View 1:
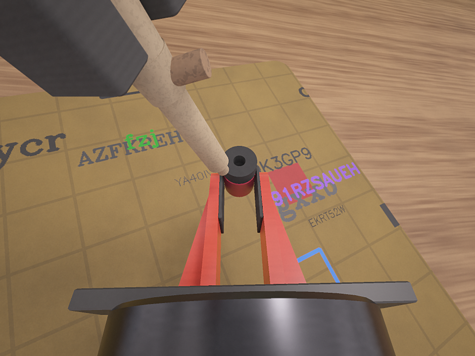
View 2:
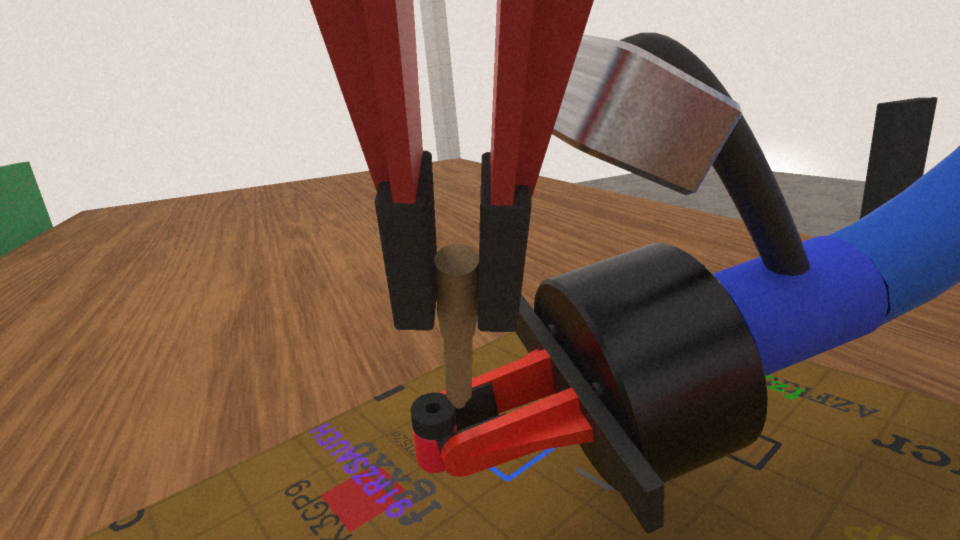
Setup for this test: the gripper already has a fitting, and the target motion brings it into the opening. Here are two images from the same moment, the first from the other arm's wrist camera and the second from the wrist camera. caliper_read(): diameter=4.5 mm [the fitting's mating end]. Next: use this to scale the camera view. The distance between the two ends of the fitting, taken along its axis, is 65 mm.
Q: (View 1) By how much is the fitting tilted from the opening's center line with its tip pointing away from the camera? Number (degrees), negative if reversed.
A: -4

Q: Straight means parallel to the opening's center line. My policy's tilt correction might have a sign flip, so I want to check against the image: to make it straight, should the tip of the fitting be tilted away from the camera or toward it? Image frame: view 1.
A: The tip should be tilted away from the camera.

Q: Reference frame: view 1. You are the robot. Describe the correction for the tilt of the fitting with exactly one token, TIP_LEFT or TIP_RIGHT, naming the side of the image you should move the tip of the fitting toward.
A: TIP_LEFT

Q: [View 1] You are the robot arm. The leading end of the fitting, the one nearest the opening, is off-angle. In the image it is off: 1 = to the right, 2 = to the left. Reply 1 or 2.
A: 1

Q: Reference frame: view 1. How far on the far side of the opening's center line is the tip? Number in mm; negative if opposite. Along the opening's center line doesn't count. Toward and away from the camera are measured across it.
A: -7.3
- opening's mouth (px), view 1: [239, 160]
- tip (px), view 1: [223, 170]
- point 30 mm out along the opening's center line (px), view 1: [239, 109]
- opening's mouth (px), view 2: [432, 408]
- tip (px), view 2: [459, 402]
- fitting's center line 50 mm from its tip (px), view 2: [457, 300]
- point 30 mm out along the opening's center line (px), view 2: [426, 334]
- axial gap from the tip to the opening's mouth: 5.8 mm
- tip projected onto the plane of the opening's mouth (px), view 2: [459, 415]
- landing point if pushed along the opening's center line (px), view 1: [224, 177]
